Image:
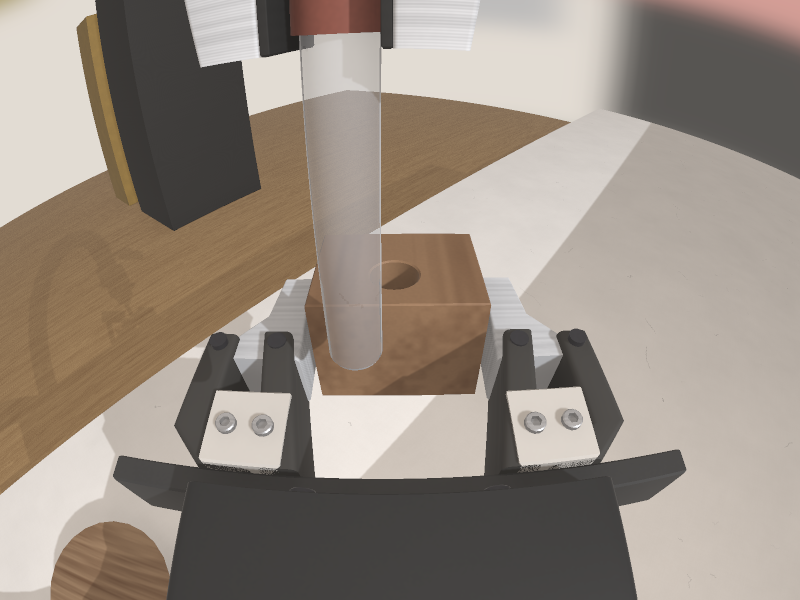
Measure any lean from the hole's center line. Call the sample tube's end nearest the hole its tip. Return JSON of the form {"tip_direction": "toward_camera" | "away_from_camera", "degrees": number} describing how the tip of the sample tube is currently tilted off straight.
{"tip_direction": "away_from_camera", "degrees": 2}
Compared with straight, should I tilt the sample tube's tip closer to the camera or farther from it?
Closer to the camera.
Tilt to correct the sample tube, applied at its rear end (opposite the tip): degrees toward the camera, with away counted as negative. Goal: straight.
-2°
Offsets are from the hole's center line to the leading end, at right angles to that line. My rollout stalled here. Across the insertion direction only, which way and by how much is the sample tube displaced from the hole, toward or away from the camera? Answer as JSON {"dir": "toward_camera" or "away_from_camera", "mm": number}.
{"dir": "toward_camera", "mm": 27.4}
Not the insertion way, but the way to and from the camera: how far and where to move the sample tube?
27.4 mm farther from the camera
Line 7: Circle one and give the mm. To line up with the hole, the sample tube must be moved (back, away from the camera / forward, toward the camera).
Back, away from the camera, 27.4 mm
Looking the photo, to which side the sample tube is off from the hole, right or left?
Left
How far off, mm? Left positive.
9.3 mm
